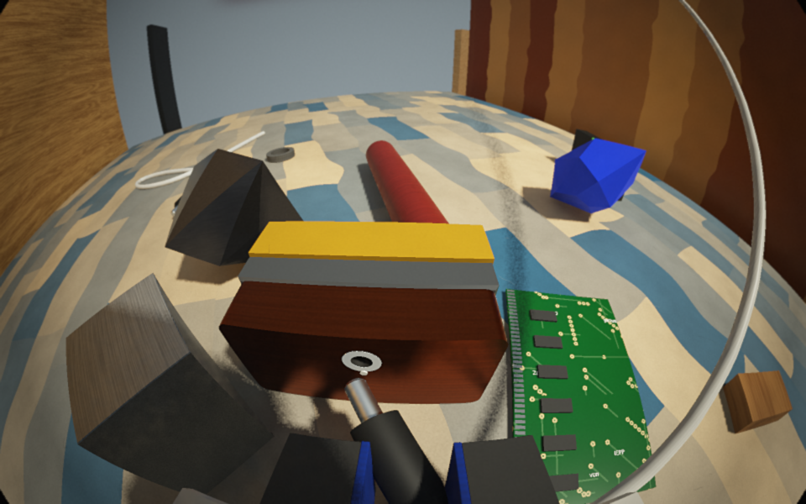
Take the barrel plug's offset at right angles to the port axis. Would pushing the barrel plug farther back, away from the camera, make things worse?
No
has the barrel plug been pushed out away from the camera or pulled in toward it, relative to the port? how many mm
pulled in toward the camera, 2.5 mm
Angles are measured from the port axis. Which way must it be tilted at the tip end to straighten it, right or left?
right
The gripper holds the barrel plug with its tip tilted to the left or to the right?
The tip is tilted to the left.
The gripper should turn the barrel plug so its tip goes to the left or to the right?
So the tip goes to the right.
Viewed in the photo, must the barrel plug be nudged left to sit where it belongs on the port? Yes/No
No
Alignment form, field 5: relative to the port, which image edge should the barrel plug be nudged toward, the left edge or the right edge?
Right edge
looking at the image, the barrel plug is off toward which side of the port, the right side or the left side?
the left side
